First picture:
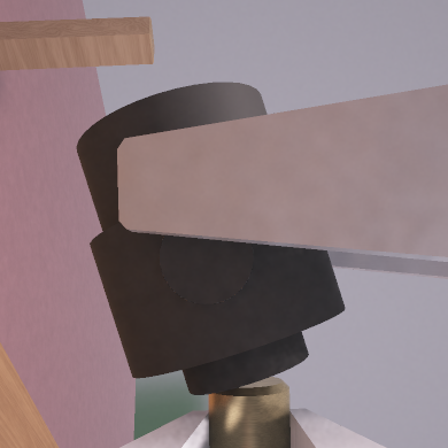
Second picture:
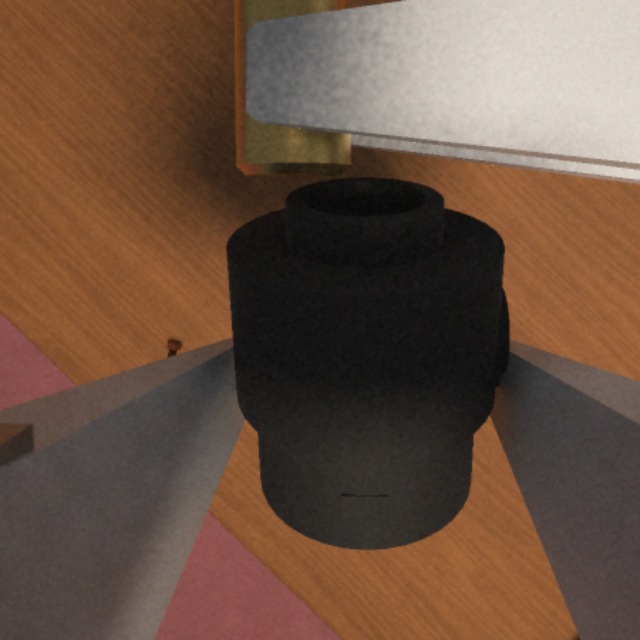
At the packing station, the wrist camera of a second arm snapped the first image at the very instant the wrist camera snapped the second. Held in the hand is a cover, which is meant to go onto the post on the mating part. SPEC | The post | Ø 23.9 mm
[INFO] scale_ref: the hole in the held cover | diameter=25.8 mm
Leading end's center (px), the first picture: (249, 373)
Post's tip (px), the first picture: (248, 381)
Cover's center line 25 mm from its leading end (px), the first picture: (220, 283)
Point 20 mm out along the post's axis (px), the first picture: (247, 312)
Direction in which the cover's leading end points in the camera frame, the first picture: [0.30, 0.95, 0.02]
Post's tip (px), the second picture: (293, 175)
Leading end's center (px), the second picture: (364, 197)
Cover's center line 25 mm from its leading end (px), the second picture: (364, 306)
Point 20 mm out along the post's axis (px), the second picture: (294, 270)
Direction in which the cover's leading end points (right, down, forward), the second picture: [-0.01, -0.95, -0.31]
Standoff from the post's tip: 5 mm
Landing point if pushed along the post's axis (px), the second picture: (364, 174)
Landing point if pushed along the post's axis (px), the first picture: (249, 390)
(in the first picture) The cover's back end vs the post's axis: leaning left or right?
Left
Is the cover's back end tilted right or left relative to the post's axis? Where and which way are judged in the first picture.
Left
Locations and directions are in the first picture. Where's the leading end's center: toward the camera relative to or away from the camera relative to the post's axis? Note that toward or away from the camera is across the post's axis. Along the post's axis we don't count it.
Toward
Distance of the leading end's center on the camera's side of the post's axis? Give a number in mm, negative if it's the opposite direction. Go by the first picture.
15
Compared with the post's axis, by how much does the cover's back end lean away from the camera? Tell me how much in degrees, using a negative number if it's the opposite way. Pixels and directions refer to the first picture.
0
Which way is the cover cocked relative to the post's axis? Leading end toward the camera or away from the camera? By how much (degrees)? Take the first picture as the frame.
0 deg
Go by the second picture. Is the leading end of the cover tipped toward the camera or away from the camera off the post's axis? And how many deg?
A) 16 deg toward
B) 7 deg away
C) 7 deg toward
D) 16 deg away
A
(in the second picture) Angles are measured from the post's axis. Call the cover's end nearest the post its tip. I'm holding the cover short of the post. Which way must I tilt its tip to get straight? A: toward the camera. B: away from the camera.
B
